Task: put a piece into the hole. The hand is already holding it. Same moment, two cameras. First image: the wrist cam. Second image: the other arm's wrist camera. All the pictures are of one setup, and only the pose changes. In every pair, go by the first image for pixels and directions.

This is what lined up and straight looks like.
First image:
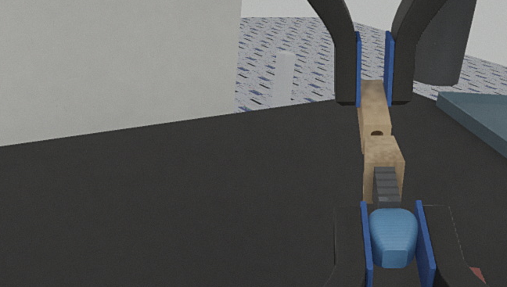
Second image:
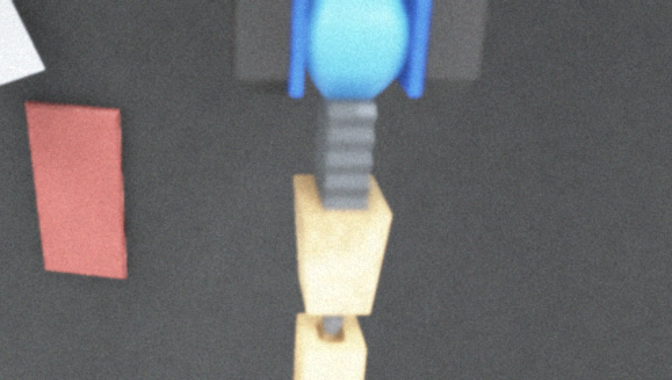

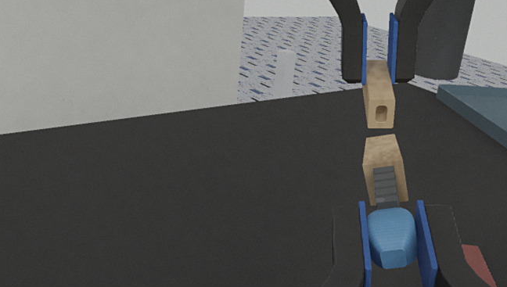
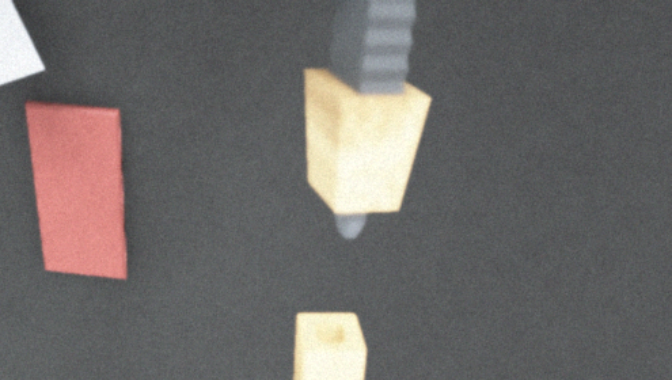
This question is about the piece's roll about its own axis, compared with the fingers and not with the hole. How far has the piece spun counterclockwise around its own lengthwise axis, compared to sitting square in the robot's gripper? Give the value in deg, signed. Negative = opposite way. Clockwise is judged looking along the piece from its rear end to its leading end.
11
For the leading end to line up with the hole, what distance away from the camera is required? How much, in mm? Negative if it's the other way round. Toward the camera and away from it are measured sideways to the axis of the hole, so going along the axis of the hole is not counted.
0.6
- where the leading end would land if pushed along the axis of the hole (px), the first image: [377, 113]
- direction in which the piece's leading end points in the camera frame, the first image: [0.03, -0.62, 0.79]
